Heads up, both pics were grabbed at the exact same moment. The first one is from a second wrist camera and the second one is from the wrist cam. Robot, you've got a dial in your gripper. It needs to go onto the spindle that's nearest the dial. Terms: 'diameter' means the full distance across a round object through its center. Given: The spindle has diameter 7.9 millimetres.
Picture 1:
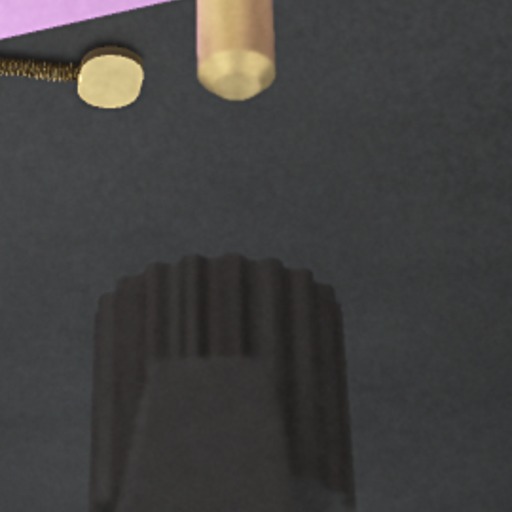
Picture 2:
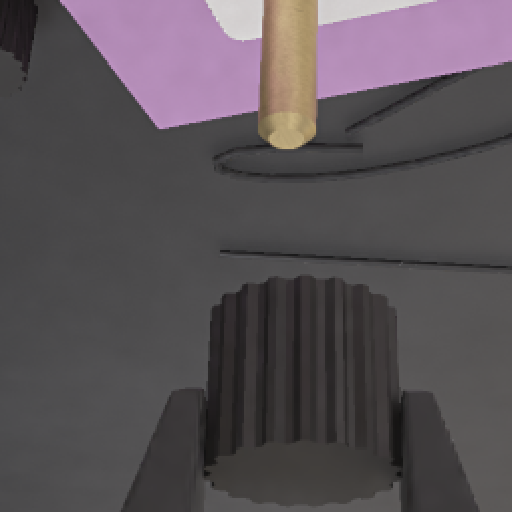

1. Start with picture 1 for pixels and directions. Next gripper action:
Shift the dial 2 mm to the right and 3 mm away from the viewer. Then guide it straight on.
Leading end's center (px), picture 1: (218, 316)
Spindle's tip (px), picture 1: (237, 86)
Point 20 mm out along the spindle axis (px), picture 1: (241, 258)
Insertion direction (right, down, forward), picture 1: [-0.03, -0.84, 0.55]
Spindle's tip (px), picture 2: (286, 139)
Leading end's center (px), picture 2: (303, 319)
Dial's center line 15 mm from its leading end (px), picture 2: (303, 440)
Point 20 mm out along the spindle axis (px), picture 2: (283, 272)
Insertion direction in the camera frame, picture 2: [0.00, -0.85, 0.52]
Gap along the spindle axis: 27 mm
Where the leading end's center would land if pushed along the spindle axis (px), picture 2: (306, 129)
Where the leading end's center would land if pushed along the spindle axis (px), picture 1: (214, 70)
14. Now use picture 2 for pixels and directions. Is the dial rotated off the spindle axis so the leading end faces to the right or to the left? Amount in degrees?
Left, 1°
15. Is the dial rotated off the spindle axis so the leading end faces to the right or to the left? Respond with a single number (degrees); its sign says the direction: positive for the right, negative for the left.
-1
